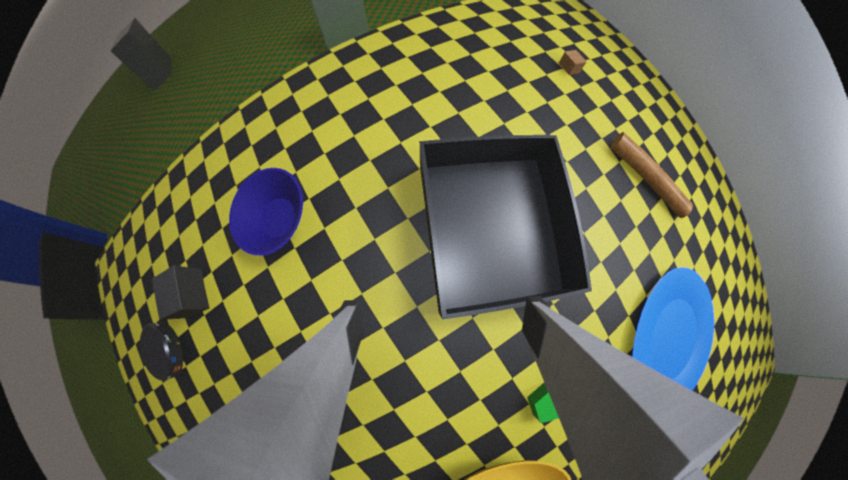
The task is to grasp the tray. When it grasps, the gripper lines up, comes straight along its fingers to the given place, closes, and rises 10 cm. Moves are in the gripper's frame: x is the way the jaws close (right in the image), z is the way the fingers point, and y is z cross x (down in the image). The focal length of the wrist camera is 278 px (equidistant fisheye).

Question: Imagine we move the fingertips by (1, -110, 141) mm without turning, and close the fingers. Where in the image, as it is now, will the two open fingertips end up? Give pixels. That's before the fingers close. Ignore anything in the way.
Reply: (389, 123) and (476, 123)

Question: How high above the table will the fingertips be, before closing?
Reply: 82 mm

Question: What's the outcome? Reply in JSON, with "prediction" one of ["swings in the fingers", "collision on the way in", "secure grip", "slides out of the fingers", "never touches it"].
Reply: {"prediction": "never touches it"}

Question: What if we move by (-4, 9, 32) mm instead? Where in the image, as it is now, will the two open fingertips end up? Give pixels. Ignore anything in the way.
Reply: (367, 303) and (499, 301)

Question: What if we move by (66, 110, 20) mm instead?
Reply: (472, 424) and (566, 409)

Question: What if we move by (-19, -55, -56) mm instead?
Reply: (231, 235) and (554, 231)

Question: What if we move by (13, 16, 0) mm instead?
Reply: (389, 346) and (540, 338)

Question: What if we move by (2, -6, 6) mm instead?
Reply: (366, 301) and (524, 298)

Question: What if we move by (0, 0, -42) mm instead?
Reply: (340, 376) and (557, 367)

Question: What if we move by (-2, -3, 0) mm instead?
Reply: (356, 311) and (520, 308)

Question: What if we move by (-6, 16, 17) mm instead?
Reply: (360, 326) and (501, 324)
